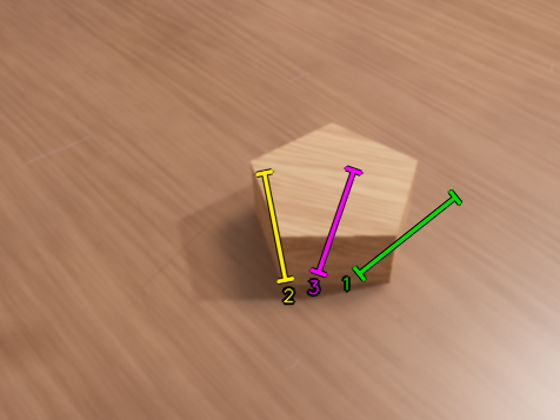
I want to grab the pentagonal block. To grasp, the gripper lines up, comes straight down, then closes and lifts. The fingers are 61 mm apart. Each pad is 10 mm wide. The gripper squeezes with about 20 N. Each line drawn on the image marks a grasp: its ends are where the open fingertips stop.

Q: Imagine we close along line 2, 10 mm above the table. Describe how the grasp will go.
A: It's held firmly, and lifts cleanly.
